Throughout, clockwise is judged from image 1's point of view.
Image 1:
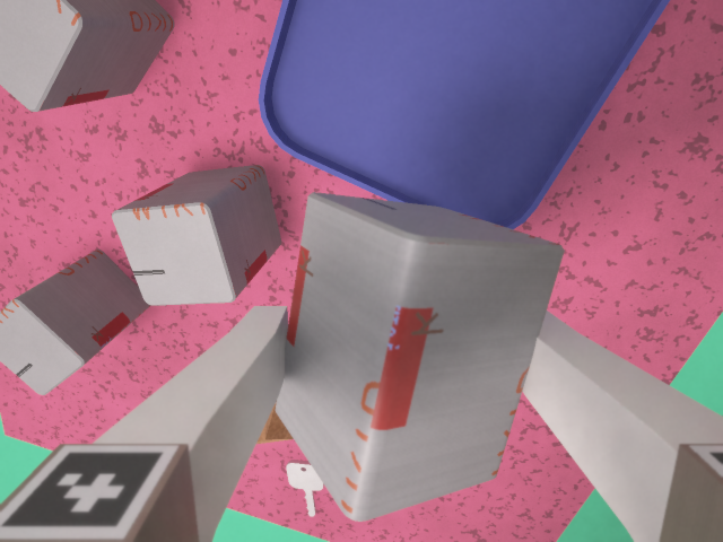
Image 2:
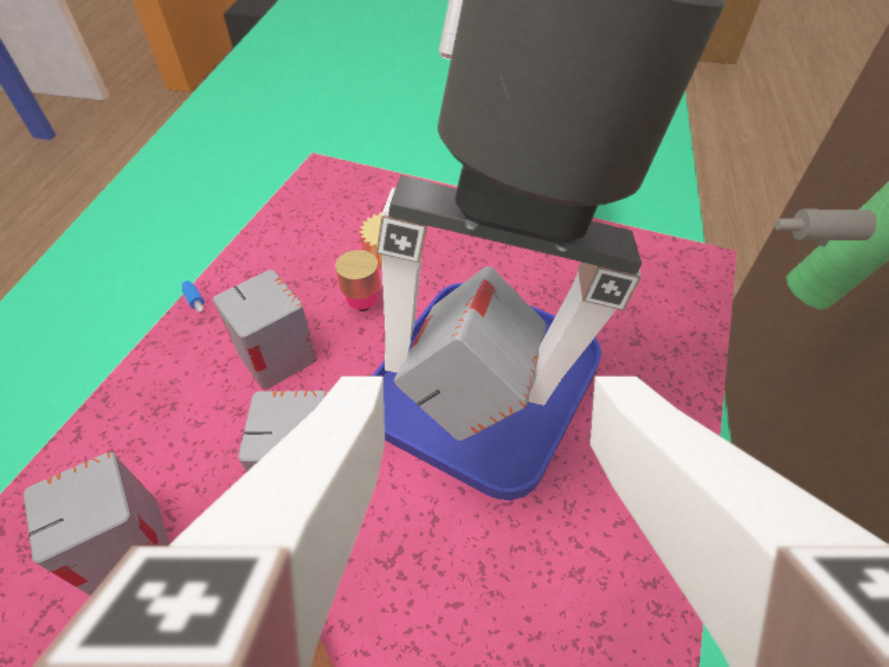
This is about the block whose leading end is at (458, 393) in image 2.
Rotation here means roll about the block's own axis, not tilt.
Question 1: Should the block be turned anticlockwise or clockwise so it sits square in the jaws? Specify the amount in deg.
31° clockwise
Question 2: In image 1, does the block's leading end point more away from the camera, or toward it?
away
